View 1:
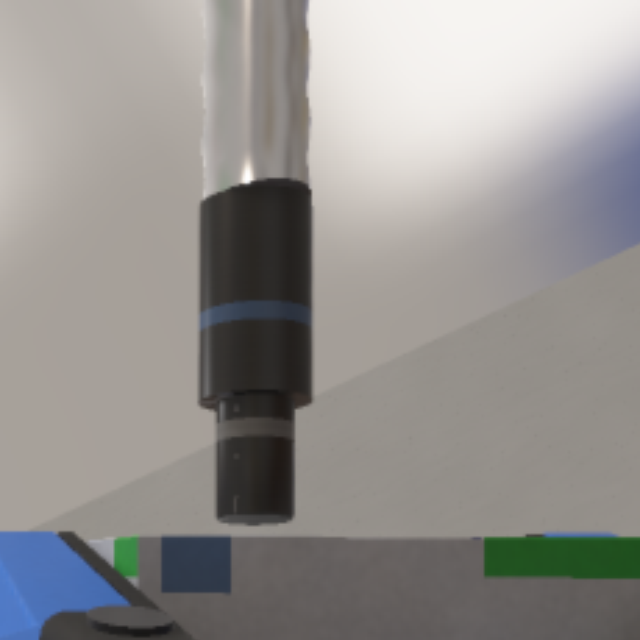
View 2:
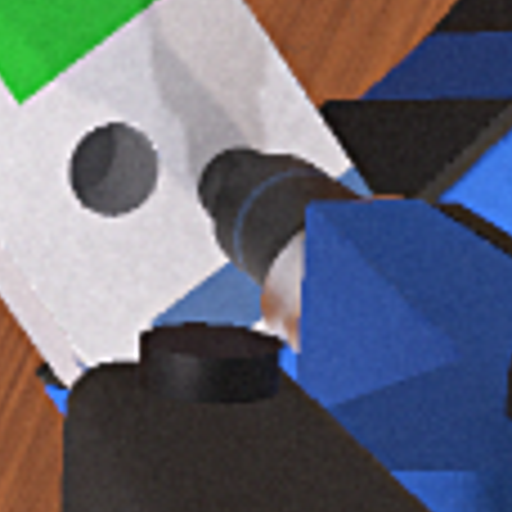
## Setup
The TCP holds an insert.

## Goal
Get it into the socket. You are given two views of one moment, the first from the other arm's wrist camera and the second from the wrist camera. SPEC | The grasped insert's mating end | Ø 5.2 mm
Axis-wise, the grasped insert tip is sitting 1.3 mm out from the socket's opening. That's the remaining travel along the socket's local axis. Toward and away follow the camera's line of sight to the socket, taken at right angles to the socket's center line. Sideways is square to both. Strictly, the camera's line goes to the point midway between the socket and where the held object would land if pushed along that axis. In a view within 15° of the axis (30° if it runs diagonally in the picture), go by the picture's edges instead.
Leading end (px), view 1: [254, 519]
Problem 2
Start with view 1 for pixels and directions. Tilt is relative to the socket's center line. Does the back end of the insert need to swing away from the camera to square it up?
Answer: No
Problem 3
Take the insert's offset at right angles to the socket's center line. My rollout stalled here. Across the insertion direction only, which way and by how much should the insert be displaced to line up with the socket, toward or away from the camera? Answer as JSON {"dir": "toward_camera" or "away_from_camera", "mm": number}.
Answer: {"dir": "away_from_camera", "mm": 7.1}
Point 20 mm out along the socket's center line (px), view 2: [234, 227]
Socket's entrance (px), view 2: [114, 169]
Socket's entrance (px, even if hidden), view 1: [302, 541]
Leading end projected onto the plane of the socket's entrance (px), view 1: [254, 539]
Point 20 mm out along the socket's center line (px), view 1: [302, 263]
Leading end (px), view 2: [237, 187]
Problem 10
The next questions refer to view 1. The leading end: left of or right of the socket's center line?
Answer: Left
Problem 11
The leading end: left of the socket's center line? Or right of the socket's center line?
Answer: Left
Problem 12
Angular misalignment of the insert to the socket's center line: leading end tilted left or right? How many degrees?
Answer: 0.0 degrees
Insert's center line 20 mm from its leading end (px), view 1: [255, 237]
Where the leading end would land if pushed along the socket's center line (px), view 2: [229, 183]
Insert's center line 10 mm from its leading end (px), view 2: [282, 221]
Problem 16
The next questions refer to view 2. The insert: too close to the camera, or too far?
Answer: Too far
